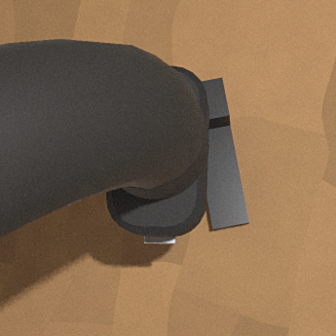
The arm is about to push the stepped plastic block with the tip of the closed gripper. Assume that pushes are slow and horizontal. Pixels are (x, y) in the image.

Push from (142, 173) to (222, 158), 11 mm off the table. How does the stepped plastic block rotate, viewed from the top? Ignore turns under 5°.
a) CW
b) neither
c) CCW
c

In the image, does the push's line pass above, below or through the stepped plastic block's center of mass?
Below it

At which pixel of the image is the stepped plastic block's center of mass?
(214, 138)
